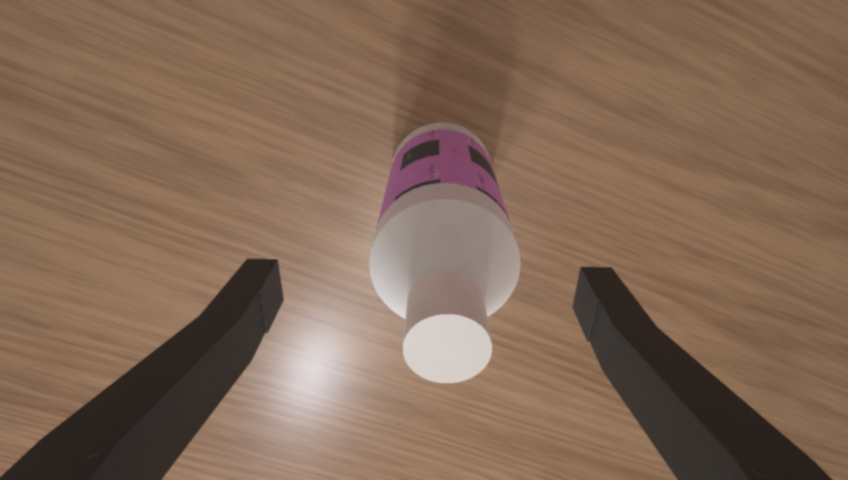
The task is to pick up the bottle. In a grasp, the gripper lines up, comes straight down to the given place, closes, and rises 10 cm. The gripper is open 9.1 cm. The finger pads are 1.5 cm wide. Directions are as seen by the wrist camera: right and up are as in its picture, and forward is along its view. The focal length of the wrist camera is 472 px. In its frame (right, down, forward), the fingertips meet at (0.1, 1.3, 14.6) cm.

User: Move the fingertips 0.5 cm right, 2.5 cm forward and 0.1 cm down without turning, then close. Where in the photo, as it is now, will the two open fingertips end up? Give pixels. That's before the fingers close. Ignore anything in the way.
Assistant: (315, 277) and (567, 283)

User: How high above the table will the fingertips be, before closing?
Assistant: 13.4 cm

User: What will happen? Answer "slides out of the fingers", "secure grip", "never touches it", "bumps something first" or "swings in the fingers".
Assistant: secure grip

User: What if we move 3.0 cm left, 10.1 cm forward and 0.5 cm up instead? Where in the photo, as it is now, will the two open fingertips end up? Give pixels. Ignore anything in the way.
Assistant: (281, 254) and (455, 259)

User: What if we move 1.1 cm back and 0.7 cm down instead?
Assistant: (269, 307) and (589, 315)
